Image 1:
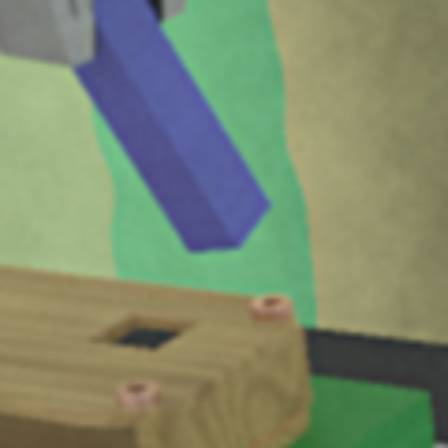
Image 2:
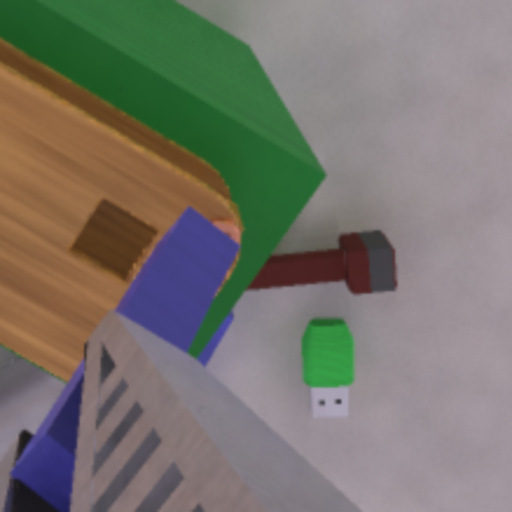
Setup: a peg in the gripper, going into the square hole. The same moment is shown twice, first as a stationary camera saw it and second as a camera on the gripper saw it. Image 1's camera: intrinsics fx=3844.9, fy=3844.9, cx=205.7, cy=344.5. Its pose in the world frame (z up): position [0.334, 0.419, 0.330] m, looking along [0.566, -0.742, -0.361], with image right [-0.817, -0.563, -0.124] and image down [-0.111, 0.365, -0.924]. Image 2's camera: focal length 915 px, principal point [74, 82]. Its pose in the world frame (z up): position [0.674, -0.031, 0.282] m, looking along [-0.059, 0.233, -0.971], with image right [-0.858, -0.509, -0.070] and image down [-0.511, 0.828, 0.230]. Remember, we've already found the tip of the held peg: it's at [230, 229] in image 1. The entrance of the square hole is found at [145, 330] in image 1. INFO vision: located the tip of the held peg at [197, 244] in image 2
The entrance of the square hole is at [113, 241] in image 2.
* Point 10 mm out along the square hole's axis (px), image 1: [136, 263]
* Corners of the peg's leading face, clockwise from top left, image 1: [221, 209], [272, 204], [239, 250], [188, 254]
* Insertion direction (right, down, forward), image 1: [0.12, 0.92, 0.36]
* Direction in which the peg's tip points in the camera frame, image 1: [0.48, 0.74, 0.47]
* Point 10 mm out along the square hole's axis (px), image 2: [112, 266]
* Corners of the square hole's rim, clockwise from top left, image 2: [102, 198], [159, 231], [124, 283], [69, 250]
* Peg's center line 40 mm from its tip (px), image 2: [93, 427]
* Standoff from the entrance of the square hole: 11.9 mm
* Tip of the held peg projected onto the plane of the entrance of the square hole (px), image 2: [193, 215]
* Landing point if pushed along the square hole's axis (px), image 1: [241, 308]
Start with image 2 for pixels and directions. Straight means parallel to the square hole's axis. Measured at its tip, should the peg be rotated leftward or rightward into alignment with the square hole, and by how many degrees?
Leftward, 21.5°
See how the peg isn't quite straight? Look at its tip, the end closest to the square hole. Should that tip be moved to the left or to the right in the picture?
Left
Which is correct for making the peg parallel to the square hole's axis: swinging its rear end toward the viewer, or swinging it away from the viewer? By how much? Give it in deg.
Toward, 10.7°
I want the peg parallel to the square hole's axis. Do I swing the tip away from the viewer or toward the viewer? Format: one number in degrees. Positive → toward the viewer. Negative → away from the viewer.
-10.7
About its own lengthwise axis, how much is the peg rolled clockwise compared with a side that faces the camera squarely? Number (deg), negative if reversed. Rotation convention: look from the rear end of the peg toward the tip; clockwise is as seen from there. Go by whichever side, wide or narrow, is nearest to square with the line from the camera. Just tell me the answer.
9.0
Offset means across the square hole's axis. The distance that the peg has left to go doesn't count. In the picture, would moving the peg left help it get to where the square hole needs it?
Yes
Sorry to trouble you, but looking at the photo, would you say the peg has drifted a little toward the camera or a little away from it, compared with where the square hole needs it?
toward
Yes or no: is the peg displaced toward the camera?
Yes
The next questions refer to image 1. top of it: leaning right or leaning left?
left
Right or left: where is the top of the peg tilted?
left
